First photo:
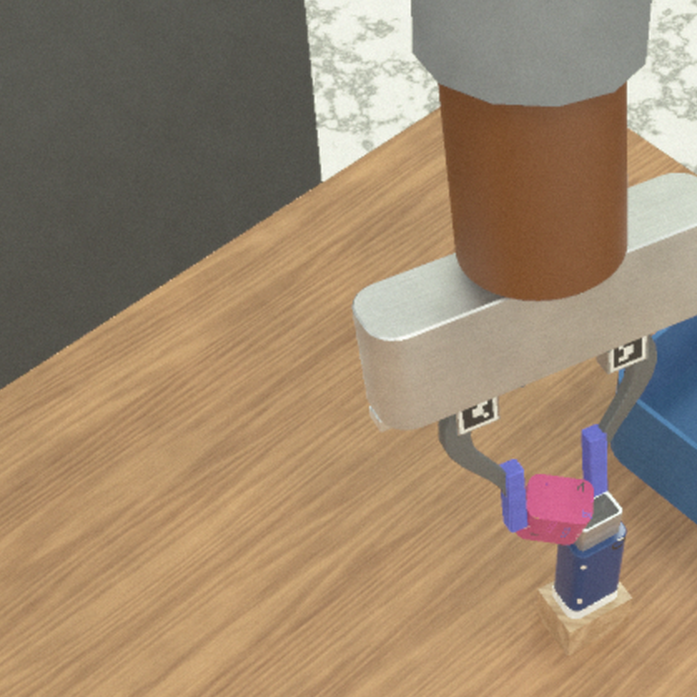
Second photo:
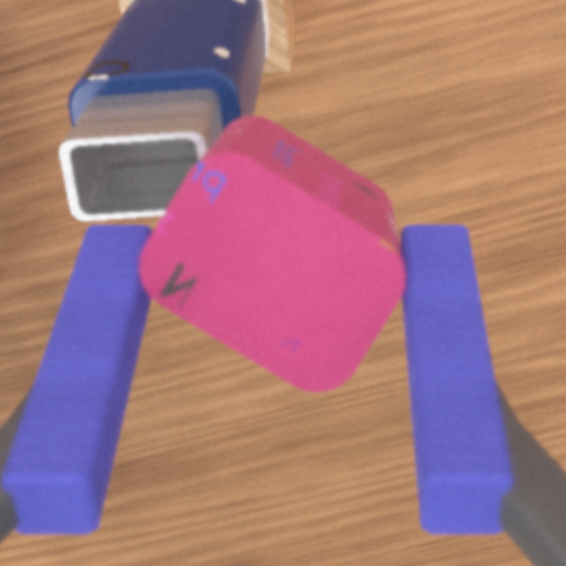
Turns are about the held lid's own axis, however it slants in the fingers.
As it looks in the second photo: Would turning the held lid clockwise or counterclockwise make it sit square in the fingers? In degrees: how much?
31.4° counterclockwise
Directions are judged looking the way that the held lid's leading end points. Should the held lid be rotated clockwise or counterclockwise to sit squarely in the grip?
Counterclockwise
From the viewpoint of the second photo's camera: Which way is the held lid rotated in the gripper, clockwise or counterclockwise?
Clockwise
